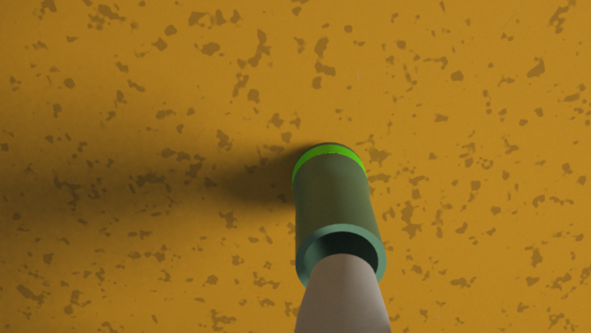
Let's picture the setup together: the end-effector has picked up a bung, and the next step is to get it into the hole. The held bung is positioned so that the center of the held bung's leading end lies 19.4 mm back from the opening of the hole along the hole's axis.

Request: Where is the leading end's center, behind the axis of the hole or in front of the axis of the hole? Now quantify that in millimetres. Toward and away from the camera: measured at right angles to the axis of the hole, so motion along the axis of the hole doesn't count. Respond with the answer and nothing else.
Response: 6.9 mm in front
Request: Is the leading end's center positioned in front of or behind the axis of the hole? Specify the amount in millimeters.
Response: 6.9 mm in front
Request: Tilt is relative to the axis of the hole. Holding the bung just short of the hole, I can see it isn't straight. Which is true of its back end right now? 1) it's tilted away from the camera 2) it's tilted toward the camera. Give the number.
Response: 1
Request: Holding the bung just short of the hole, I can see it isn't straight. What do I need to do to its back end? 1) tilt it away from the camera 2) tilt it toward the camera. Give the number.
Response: 2
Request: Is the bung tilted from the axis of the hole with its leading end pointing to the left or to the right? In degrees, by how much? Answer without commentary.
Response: 5° right
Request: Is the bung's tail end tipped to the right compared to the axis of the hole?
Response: No
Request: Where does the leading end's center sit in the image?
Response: (342, 280)
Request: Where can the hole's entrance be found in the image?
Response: (340, 263)
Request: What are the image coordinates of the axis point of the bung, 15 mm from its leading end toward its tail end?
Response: (342, 312)
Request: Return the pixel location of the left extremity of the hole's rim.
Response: (303, 268)
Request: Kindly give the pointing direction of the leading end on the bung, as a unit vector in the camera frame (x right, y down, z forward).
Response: [0.08, -0.46, 0.89]
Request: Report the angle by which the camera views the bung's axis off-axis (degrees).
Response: 40
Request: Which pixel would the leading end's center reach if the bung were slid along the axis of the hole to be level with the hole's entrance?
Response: (338, 248)
